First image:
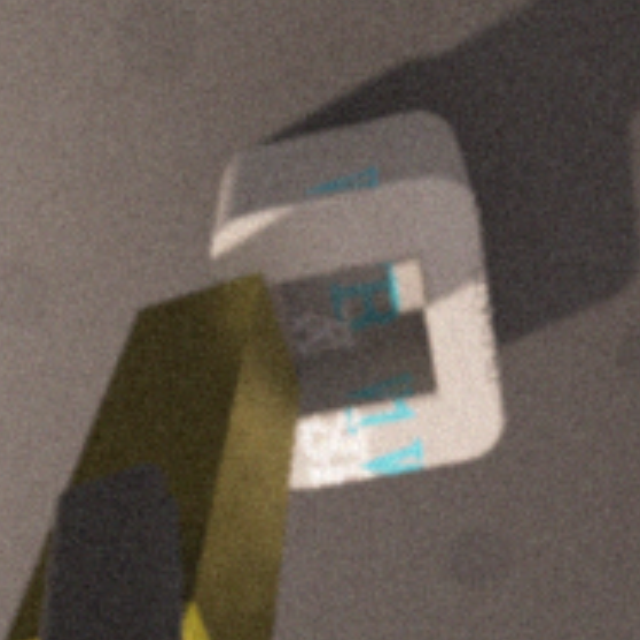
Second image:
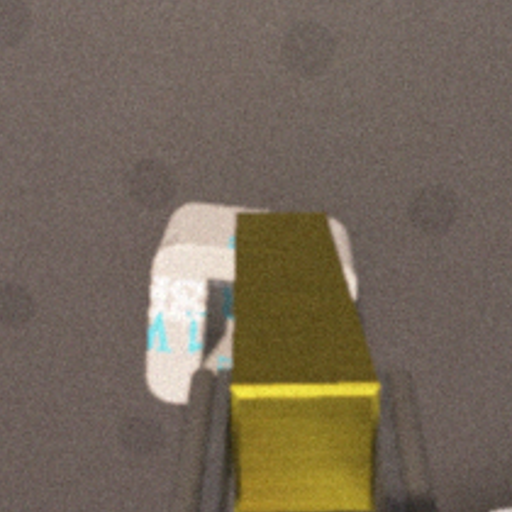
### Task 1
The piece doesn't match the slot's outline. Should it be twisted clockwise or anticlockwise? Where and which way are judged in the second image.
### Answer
clockwise
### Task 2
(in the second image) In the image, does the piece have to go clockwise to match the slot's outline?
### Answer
Yes.
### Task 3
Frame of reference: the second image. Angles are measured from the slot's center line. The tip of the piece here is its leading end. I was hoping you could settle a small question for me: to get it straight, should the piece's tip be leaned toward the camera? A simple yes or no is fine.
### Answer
Yes
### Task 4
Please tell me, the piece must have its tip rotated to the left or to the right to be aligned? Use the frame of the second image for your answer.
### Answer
To the right.
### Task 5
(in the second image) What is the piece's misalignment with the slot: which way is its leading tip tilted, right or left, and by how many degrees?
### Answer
Left, 2 degrees
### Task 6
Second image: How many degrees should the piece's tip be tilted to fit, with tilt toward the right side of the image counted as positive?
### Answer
2°
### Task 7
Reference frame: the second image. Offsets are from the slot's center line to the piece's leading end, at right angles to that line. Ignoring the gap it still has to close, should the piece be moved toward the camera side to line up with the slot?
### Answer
No
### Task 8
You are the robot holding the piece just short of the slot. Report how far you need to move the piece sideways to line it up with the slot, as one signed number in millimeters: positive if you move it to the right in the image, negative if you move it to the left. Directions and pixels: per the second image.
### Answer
-5 mm
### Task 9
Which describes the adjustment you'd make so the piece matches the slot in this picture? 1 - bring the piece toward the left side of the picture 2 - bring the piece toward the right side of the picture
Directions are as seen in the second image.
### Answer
1
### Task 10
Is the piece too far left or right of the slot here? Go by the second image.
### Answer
right
